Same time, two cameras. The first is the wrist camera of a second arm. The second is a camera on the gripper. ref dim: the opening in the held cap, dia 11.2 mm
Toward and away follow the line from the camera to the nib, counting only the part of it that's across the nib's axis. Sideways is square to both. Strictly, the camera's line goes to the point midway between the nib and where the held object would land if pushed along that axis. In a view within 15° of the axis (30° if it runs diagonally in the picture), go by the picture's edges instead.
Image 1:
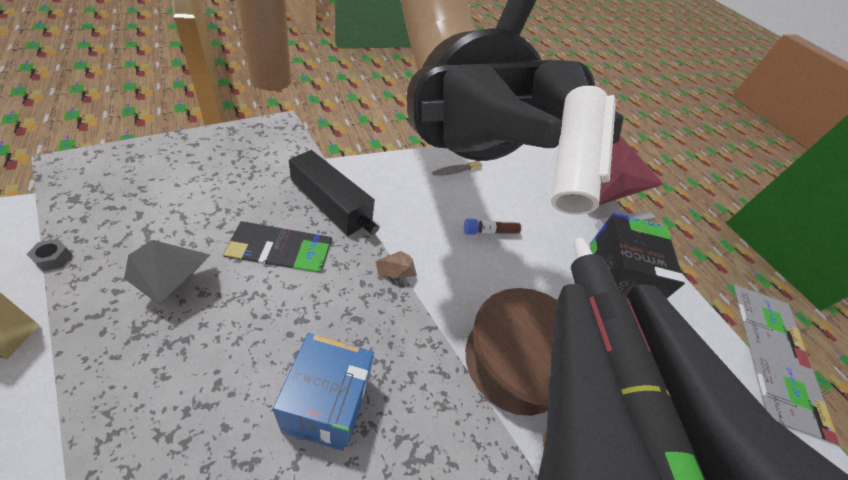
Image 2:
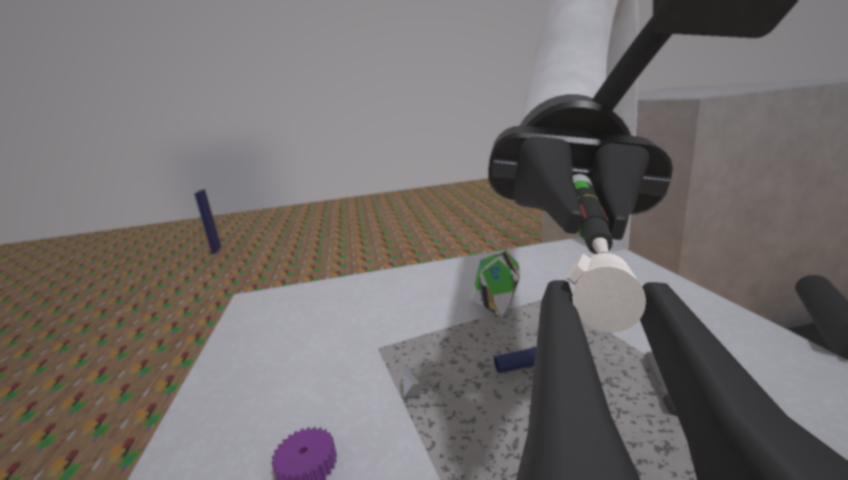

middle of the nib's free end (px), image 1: (579, 241)
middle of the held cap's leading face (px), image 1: (574, 203)
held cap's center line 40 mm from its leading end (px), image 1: (585, 106)
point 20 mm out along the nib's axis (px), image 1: (563, 197)
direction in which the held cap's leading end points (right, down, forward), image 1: [-0.24, 0.89, -0.39]
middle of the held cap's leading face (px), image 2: (605, 275)
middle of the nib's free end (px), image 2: (603, 255)
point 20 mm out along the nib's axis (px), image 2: (615, 285)
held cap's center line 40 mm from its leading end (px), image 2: (607, 297)
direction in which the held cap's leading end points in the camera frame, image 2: [0.40, -0.04, 0.91]
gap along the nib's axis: 16.1 mm
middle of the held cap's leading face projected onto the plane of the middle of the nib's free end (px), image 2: (597, 252)
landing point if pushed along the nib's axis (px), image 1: (588, 240)
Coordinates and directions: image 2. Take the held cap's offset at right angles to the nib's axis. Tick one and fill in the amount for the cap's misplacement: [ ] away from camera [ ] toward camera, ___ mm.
Toward camera, 1.8 mm
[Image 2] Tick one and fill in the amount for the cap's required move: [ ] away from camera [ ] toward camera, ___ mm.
Away from camera, 1.8 mm
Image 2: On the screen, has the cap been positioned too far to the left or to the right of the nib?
It has been positioned too far to the left.
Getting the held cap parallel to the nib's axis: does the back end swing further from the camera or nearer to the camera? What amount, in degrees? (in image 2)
further, 25°
